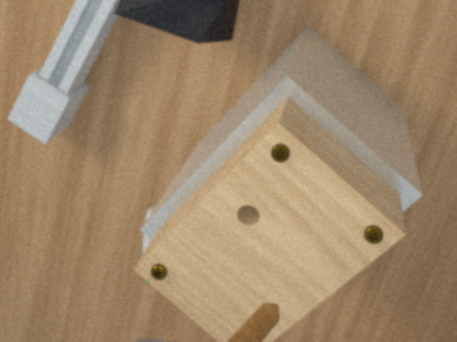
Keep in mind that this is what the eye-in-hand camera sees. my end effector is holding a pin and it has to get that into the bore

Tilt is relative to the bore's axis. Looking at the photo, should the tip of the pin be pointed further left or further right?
It should be pointed further left.
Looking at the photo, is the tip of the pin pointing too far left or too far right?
It's pointing too far right.
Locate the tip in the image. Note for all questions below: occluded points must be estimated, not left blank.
[276, 306]
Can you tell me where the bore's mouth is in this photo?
[248, 215]
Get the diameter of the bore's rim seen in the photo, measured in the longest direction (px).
23
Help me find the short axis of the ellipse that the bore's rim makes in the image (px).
20
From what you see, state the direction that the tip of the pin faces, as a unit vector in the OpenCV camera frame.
[0.53, -0.19, 0.83]
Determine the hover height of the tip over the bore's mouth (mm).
30
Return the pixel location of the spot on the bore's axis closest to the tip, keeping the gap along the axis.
[221, 290]
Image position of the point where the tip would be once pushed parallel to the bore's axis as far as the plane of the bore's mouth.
[292, 226]
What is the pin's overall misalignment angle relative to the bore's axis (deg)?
20
